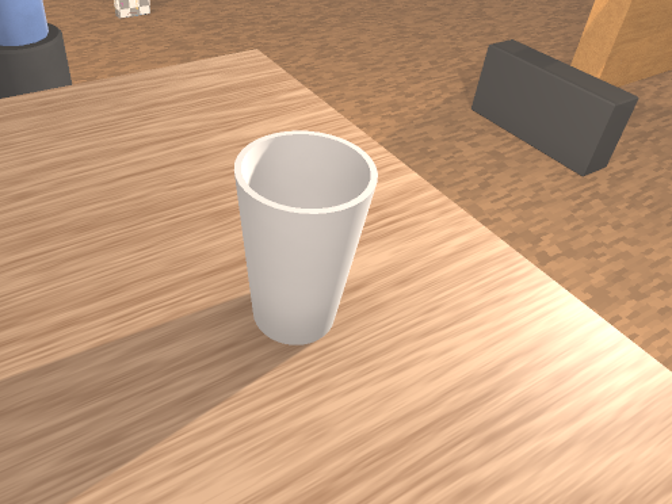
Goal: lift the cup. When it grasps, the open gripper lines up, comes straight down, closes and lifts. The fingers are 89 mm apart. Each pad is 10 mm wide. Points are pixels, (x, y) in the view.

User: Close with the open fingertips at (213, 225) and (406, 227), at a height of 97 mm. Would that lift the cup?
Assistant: No
